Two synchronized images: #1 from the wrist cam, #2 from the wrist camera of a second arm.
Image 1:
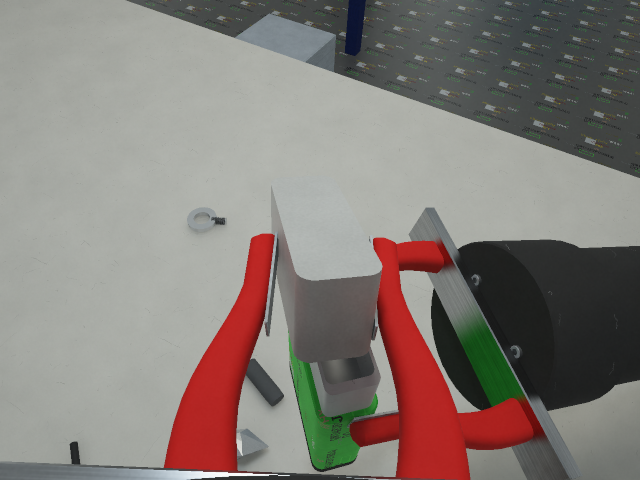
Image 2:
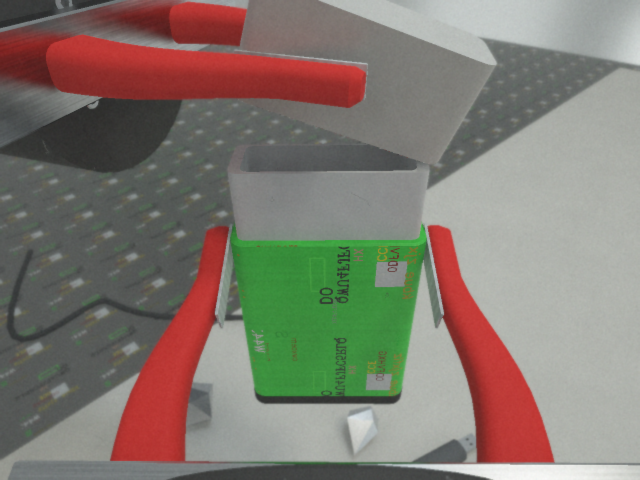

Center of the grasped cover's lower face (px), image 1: [314, 293]
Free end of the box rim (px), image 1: [331, 313]
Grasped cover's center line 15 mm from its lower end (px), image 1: [316, 253]
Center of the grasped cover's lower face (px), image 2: [339, 115]
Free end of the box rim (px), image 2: [327, 157]
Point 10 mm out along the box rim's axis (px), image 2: [327, 121]
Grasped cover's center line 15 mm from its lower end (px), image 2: [360, 61]
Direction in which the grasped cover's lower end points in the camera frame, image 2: [-0.31, 0.69, 0.65]
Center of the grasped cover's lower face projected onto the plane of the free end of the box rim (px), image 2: [338, 149]
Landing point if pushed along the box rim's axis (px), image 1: [313, 308]
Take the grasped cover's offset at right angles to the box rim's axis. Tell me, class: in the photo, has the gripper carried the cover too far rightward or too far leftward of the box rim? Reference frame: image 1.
It has carried it too far leftward.
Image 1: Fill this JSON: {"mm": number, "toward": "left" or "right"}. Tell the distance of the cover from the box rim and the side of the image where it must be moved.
{"mm": 6, "toward": "right"}
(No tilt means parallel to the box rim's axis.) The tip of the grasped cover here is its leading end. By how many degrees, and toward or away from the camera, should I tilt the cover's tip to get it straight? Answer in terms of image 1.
19.7 degrees, away from the camera.
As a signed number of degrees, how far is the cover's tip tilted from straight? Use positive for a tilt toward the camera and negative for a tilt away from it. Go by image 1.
+19.7°
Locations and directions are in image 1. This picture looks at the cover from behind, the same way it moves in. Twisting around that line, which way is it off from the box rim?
Clockwise.
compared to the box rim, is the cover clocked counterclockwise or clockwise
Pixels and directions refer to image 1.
clockwise
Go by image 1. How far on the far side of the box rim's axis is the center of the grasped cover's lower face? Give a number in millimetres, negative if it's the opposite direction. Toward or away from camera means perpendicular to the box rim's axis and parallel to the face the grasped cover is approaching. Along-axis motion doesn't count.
1
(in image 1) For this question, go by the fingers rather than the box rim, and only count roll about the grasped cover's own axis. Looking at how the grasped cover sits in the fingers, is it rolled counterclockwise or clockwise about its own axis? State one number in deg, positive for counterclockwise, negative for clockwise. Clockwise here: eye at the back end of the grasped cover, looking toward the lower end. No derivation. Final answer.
13.2
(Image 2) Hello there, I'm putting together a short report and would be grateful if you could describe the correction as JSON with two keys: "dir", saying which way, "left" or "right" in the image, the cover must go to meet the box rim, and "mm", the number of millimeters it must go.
{"dir": "left", "mm": 3}
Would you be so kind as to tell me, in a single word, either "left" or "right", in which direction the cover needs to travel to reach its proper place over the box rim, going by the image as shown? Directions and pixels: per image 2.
left
